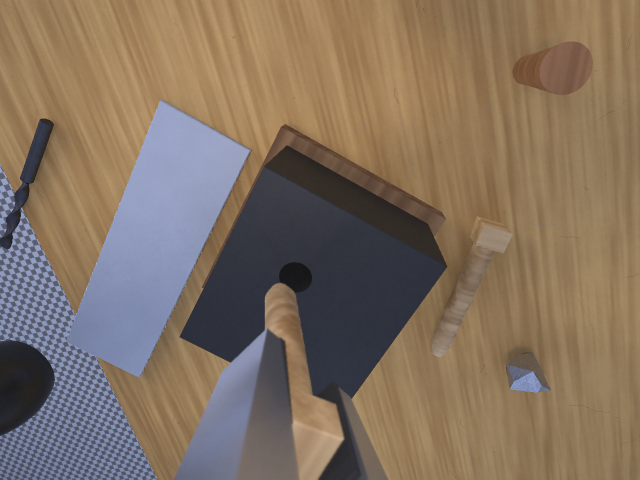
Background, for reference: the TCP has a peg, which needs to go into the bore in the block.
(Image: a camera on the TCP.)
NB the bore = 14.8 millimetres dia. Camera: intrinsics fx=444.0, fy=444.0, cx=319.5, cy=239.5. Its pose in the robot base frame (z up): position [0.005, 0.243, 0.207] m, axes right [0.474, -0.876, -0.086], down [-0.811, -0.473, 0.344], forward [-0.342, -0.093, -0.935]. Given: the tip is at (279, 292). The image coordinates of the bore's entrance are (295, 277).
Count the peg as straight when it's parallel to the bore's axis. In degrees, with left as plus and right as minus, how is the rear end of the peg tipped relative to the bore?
-10°
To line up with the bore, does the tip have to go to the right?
yes
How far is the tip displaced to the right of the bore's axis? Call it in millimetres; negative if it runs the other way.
-4.1
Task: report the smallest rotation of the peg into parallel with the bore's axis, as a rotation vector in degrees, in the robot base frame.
[-9, -8, 0]
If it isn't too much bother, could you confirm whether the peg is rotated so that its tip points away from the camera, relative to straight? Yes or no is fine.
Yes
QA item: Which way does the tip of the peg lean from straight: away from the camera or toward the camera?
The tip leans 7° away from the camera.
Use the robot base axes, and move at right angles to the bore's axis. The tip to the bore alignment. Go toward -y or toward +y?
-y
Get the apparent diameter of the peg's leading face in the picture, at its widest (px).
20
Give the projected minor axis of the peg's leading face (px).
18
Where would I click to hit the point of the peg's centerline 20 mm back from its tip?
(281, 314)
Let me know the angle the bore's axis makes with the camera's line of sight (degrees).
26
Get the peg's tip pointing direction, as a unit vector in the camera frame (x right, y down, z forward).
[-0.12, -0.29, 0.95]
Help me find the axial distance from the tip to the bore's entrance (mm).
16.3
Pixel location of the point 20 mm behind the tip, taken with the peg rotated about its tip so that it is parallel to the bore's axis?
(270, 317)
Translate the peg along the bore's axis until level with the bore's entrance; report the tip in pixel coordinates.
(286, 275)
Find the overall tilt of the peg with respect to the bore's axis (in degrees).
12
